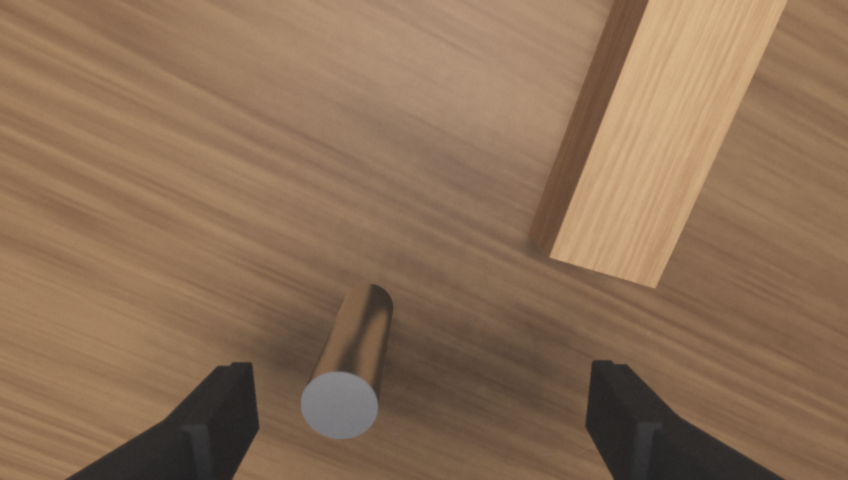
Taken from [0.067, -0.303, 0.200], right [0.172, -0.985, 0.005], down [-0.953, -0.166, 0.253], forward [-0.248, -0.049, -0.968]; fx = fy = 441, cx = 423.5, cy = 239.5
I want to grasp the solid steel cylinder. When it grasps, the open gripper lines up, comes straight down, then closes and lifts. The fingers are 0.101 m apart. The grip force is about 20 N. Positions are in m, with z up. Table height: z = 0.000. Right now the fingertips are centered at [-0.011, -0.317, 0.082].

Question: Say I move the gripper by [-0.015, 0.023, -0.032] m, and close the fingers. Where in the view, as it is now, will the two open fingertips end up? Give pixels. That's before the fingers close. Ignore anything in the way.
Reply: [224, 371] and [489, 369]

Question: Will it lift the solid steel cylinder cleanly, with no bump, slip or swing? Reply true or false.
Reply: true
